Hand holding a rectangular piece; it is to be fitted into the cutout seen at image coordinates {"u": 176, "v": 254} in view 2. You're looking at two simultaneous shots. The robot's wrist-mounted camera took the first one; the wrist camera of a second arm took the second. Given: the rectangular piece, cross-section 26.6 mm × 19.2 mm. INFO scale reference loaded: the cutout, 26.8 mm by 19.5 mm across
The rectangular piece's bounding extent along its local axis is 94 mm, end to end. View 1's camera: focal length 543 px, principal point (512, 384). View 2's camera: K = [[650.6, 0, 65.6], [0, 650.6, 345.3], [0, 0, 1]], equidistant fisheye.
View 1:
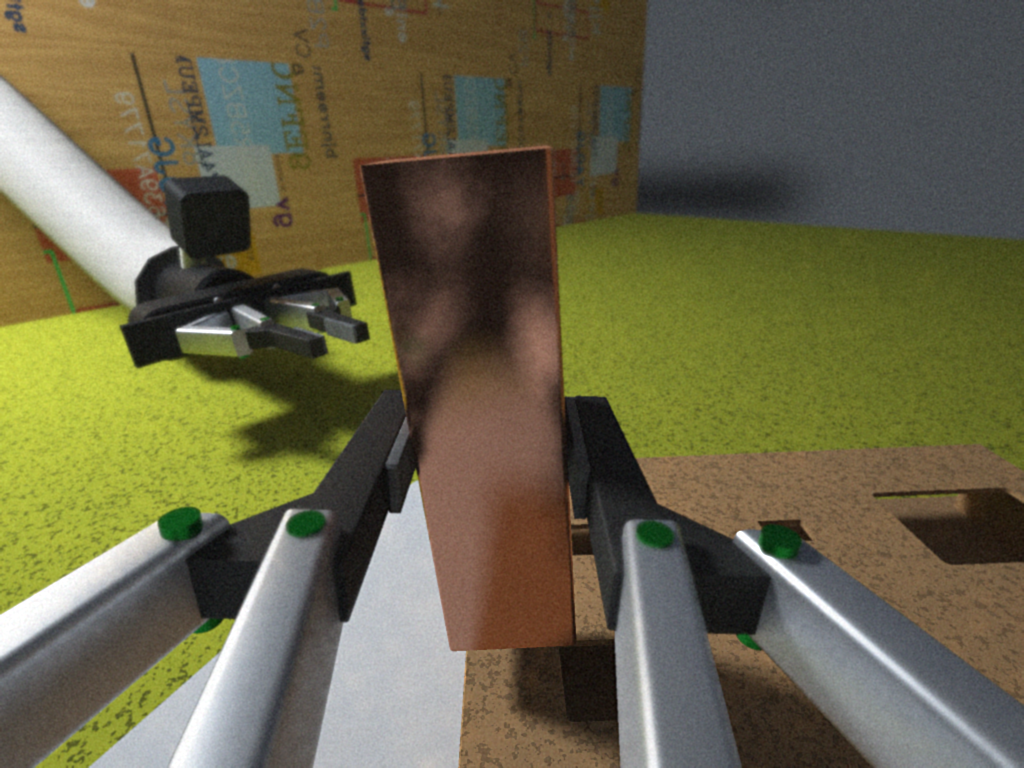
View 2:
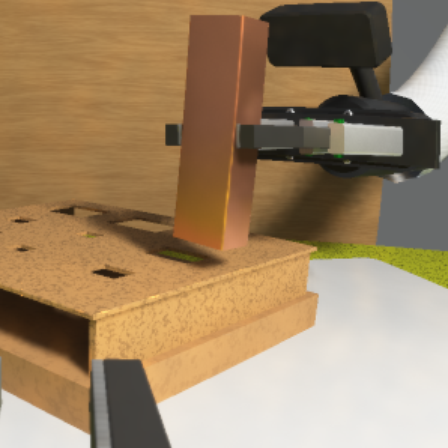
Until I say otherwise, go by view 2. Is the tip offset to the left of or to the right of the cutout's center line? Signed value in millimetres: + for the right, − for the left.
14.4

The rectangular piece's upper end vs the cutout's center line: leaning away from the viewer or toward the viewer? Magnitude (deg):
1.0° toward

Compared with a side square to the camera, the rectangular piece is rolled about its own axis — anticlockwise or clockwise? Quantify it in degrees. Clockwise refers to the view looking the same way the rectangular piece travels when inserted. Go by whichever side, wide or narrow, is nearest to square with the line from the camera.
35.8° clockwise

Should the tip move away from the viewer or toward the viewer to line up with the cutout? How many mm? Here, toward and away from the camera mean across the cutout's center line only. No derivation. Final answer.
20.3 mm away

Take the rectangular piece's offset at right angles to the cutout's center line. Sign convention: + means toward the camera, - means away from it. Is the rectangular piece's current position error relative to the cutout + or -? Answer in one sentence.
The error is +.

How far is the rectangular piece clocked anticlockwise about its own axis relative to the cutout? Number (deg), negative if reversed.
-1.9

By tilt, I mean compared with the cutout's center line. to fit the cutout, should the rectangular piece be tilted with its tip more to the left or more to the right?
right
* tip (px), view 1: (513, 611)
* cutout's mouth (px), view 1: (623, 676)
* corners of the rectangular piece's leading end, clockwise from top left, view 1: (458, 582), (569, 575), (577, 645), (448, 651)
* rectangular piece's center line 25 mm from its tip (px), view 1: (502, 521)
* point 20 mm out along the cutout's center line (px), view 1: (628, 607)
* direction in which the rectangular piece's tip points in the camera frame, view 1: [0.08, 0.91, 0.41]
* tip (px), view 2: (210, 240)
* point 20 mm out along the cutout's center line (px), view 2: (178, 212)
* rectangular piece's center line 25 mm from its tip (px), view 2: (216, 182)
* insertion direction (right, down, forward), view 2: [0.00, 0.93, 0.37]
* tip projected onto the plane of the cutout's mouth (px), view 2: (208, 267)
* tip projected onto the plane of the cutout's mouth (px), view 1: (514, 649)

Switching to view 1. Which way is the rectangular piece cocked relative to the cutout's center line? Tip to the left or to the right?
right

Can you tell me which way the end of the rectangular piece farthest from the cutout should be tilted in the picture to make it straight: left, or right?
Right

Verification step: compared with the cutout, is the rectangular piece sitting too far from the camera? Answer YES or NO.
YES

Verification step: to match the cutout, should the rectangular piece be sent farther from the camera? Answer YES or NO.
NO
